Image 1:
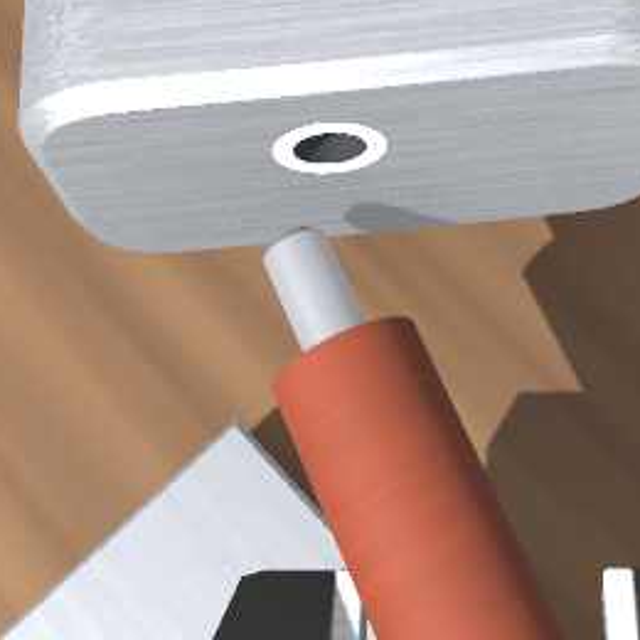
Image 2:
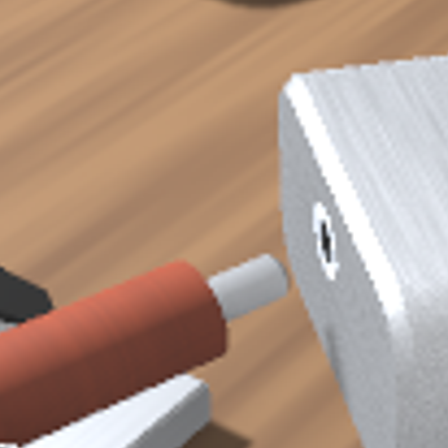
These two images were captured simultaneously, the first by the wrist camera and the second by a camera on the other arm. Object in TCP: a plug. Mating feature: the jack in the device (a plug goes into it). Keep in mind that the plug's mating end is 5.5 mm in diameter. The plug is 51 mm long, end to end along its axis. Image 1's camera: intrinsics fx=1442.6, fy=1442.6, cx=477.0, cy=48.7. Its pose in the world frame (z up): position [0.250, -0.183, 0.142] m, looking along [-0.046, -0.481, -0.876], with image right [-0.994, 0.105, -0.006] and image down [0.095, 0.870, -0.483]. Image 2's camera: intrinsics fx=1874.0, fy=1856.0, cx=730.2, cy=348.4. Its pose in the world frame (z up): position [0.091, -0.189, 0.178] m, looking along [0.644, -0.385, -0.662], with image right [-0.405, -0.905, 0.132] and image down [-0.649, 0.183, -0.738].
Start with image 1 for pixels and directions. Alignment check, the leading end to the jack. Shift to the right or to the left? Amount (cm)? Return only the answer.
right, 0.35 cm
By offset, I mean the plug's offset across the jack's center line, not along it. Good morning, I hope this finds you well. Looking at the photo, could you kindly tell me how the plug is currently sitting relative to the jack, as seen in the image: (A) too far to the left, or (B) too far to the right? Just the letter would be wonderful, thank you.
A
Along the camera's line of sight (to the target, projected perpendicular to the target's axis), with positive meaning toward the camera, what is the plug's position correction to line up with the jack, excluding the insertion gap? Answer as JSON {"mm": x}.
{"mm": 7.6}
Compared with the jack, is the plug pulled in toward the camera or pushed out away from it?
Pushed out
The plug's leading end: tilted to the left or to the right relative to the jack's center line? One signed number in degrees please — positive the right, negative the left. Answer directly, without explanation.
-20
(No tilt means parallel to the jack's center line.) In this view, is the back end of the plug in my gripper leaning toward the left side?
No
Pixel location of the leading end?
[290, 239]
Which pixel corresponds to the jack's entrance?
[330, 148]
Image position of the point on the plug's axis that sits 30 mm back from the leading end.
[447, 586]
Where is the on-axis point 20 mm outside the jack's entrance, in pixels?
[345, 397]
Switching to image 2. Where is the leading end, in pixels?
[280, 273]
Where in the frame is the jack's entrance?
[325, 241]
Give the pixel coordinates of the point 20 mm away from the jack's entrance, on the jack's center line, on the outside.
[148, 270]
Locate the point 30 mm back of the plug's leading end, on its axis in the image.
[46, 374]
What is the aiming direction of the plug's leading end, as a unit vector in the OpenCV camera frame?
[0.71, -0.40, 0.58]
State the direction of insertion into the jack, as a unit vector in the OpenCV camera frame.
[0.90, -0.18, 0.38]
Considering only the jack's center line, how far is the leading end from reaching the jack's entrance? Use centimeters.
0.44 cm
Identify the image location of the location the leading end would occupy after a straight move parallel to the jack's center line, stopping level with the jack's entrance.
[317, 267]
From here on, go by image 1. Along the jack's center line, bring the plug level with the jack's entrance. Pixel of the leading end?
[288, 190]
